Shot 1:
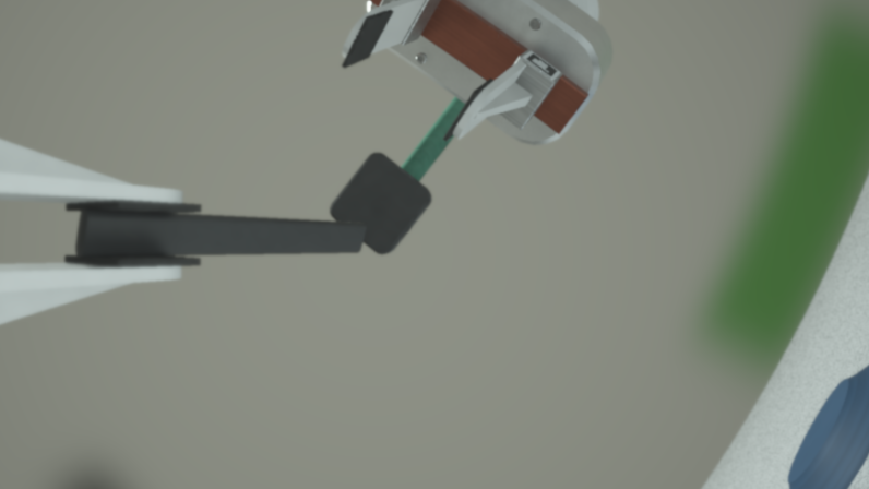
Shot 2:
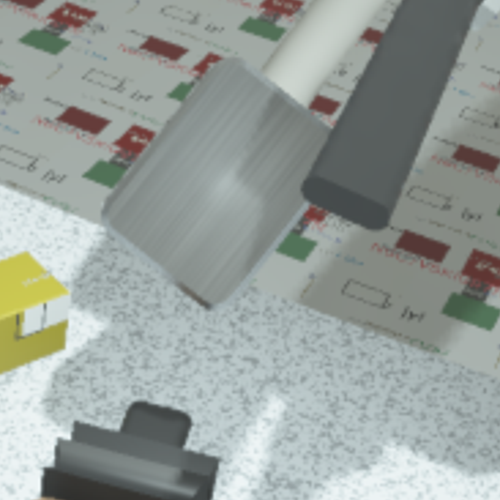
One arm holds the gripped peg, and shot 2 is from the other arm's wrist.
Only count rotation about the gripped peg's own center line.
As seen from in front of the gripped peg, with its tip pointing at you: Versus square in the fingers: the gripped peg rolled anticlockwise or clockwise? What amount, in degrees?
Anticlockwise, 15°

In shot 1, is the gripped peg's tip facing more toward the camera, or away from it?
Away
